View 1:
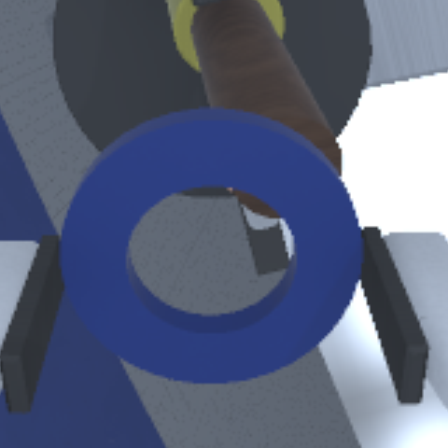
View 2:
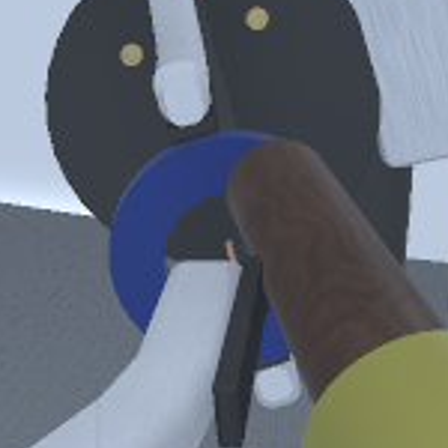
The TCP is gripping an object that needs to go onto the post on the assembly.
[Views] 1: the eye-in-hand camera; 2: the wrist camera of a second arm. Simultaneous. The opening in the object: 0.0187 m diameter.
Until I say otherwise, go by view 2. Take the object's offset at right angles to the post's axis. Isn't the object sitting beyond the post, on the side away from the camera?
Yes
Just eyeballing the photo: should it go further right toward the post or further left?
It should go further right.
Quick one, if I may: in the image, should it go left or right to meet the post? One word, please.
right
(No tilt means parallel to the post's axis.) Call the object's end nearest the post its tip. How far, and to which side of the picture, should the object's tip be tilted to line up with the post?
5° to the right
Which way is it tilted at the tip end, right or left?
left
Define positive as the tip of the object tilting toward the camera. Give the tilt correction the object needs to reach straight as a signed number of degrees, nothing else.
-6
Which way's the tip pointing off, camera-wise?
Toward the camera.
